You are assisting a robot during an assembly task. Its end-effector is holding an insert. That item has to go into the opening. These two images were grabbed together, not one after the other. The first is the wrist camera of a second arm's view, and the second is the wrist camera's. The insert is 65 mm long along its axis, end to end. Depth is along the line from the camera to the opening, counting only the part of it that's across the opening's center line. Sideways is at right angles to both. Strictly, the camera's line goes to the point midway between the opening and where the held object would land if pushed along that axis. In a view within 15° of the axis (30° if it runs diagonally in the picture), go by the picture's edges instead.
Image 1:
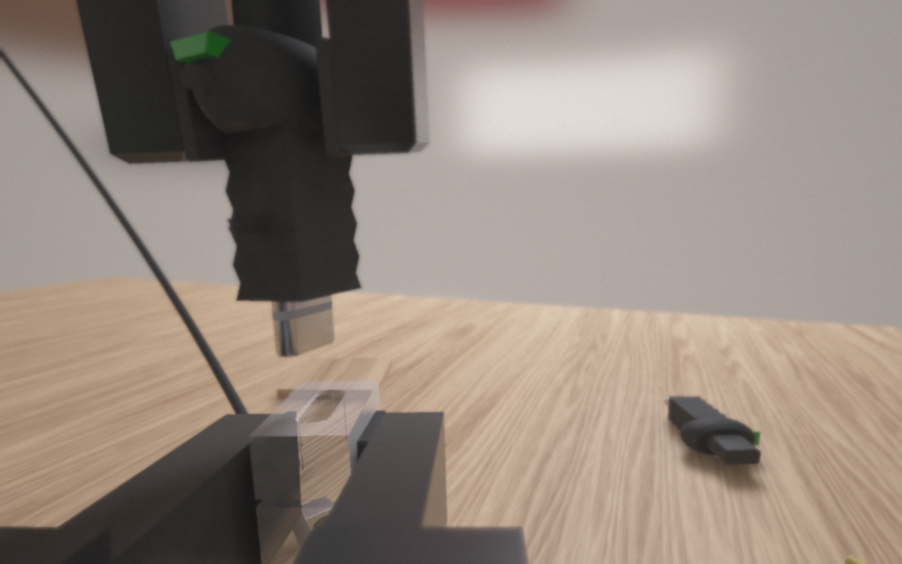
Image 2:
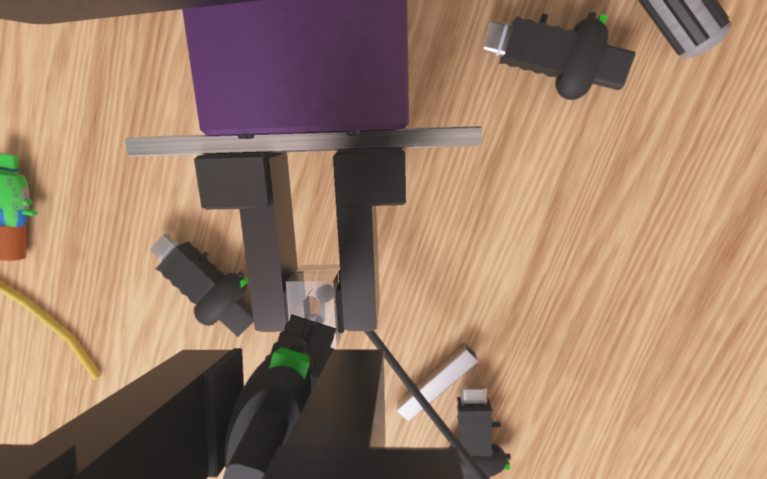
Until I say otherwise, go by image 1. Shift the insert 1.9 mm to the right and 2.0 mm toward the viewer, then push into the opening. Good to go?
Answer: Not yet. Swing the insert's back end 3° toward the viewer, pivoting on its tip. Twist it 20° anticlockwise, as seen from its back end. Then make that move, and guide it straight in.
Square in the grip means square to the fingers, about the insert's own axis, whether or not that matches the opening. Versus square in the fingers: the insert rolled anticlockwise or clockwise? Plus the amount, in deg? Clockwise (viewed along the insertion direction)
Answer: clockwise, 20°
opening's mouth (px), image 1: [322, 404]
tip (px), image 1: [307, 348]
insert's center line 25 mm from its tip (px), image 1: [295, 209]
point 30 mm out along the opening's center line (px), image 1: [309, 240]
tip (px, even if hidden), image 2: [312, 332]
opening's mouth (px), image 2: [311, 316]
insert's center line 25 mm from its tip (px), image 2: [293, 375]
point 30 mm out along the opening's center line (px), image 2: [287, 357]
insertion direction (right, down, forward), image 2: [0.04, -0.20, 0.98]
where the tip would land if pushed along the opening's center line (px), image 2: [318, 320]
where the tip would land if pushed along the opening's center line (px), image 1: [311, 402]
